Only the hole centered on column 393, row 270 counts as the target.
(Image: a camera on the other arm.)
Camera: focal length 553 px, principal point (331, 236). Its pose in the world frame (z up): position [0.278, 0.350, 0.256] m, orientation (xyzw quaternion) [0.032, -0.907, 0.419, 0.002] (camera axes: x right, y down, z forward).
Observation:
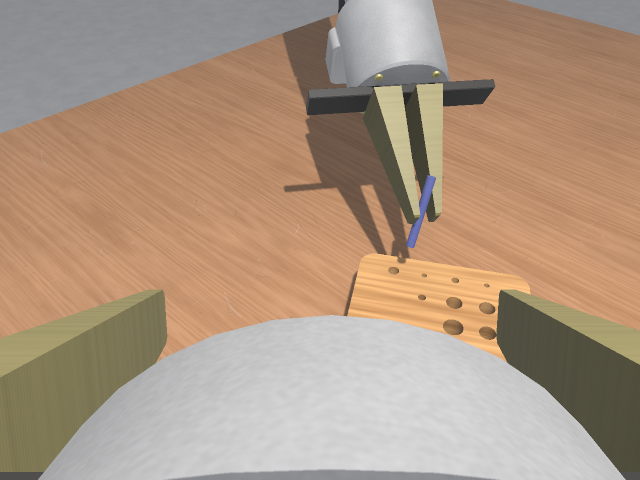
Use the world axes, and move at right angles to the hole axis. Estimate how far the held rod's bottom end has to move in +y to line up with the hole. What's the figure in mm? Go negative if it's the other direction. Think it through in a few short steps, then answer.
Move right ≈ -7.4 mm, along [-0.99, 0.14, 0.00]
Move away from the camera ≈ -0.5 mm, along [-0.14, -0.99, 0.00]
y: -7.4 × 0.14 + -0.5 × -0.99 = -0.5 mm
Answer: -0.5

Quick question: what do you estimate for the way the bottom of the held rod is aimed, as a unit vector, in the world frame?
[0.18, 0.30, -0.94]

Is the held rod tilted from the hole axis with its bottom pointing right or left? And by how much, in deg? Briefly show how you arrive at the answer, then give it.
Bottom at (410, 245)
30 mm back along its center line: (425, 198)
If it were straight, that would be at (416, 204)
The difference has a component of 7.4 px right
At about 1.83 px/mm, that's 7.4 / 1.83 = 4.0 mm
Its back end leans asin(4.0 / 30) = 8° that way, so its bottom points left
Answer: left, 8°

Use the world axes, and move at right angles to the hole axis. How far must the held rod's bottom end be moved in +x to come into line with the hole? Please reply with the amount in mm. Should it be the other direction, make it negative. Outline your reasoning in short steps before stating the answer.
Move right ≈ -7.4 mm, along [-0.99, 0.14, 0.00]
Move away from the camera ≈ -0.5 mm, along [-0.14, -0.99, 0.00]
x: -7.4 × -0.99 + -0.5 × -0.14 = 7.4 mm
Answer: 7.4

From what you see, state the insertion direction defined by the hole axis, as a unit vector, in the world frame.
[0.00, 0.00, -1.00]

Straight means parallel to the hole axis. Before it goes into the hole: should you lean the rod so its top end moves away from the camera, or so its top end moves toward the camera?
toward

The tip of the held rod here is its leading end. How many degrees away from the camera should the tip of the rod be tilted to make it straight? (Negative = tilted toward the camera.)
19°
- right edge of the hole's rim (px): (399, 271)
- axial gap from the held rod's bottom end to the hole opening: 21.0 mm
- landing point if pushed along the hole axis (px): (405, 271)
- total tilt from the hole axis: 20°
